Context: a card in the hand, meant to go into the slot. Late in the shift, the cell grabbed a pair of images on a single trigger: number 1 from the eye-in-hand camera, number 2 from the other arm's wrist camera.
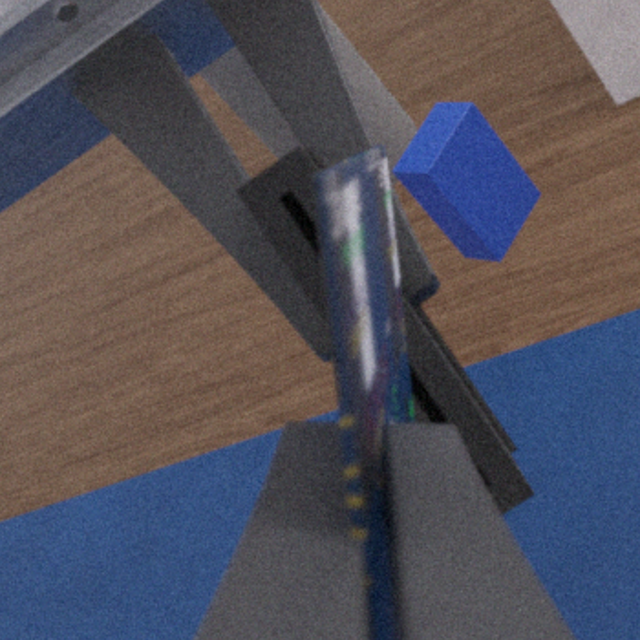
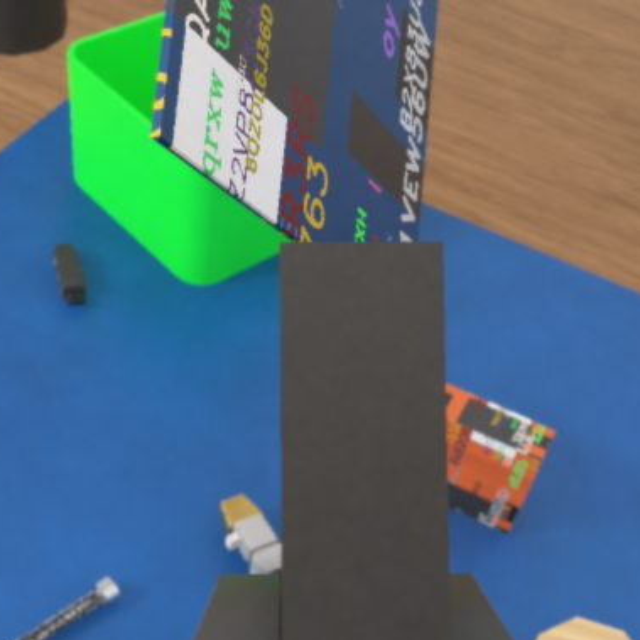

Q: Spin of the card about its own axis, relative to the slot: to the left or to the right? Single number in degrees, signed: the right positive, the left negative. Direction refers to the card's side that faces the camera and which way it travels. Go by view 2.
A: -28
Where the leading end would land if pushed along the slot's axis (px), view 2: (308, 337)
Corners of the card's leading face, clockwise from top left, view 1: (380, 154), (386, 153), (422, 497), (416, 497)
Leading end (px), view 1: (402, 330)
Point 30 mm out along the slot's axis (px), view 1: (391, 370)

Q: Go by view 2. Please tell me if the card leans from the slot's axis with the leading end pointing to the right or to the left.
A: Left
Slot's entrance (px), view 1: (386, 343)
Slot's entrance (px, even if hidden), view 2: (341, 340)
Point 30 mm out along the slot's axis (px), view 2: (338, 57)
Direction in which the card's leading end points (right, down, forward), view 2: [-0.10, 0.99, -0.11]

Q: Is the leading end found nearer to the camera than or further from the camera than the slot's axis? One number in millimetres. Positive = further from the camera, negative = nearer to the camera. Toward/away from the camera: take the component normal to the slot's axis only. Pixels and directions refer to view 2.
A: -1.4
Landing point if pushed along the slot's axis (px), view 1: (400, 324)
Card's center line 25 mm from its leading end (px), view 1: (394, 366)
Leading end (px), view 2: (308, 251)
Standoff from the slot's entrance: 8.9 mm
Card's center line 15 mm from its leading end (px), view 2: (321, 110)

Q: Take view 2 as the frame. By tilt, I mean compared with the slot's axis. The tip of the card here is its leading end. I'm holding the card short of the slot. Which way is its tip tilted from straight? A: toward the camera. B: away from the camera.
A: A

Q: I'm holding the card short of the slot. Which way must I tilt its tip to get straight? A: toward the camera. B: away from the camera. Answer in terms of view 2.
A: B

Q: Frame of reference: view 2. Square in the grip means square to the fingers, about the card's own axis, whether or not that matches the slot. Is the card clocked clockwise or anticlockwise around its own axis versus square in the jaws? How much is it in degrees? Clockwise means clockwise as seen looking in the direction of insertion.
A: 8° anticlockwise

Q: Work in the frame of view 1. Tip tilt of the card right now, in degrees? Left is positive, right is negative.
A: -4°

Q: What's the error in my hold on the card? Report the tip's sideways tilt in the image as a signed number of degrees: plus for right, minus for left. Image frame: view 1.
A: 4°

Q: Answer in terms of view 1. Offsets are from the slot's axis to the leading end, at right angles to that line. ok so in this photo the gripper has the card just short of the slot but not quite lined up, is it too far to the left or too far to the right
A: too far to the right

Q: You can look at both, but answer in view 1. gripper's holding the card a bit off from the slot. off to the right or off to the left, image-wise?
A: to the right
